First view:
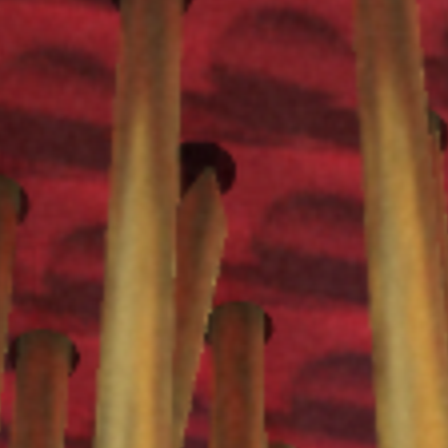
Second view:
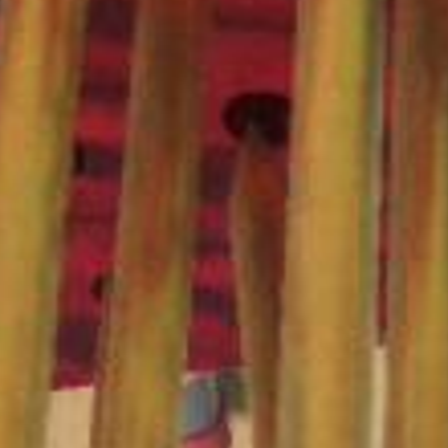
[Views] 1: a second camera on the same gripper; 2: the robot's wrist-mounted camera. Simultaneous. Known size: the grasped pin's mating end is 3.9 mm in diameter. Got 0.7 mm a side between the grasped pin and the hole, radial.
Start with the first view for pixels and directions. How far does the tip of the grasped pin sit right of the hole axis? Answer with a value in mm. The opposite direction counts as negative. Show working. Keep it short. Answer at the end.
Tip at (209, 170), hole at (197, 171)
Gap along the axis ≈ 0.2 mm
Pushed straight in, it lands at (209, 168)
Its miss has a component of 12.2 px right
Scale that way ≈ 14.59 px/mm
Offset = 12.2 / 14.59 = 0.8 mm
Answer: 0.8
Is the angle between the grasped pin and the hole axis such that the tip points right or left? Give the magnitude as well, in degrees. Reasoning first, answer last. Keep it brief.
Tip at (209, 170)
10 mm back along its center line: (188, 264)
If it were straight, that would be at (208, 264)
The difference has a component of 19.8 px left
At about 15.25 px/mm, that's 19.8 / 15.25 = 1.3 mm
Its tail end leans asin(1.3 / 10) = 7° that way, so its tip points right
Answer: Right, 7°
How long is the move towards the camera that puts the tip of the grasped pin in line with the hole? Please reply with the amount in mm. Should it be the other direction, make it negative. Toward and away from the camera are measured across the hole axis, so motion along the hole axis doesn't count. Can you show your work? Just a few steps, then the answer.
The first view: tip at (209, 170), hole at (197, 171)
The second view: tip at (252, 126), hole at (265, 120)
Let g be the gap along the axis, d the offset away from the first view's camera, and s the offset to the right in the first view
s ≈ 0.8 mm
In the first view it looks -0.1 mm out along the axis: 0.61 g + 0.79 d = -0.1
In the second view it looks 0.4 mm out along the axis: 0.77 g - 0.63 d + 0.1 s = 0.4
Solving: g = 0.2 mm, d = -0.3 mm
Answer: -0.3
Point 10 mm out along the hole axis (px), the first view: (195, 266)
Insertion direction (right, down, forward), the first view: [0.01, -0.76, 0.65]
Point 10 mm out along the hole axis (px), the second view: (258, 254)
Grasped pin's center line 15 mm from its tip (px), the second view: (273, 326)
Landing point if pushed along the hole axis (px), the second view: (252, 123)
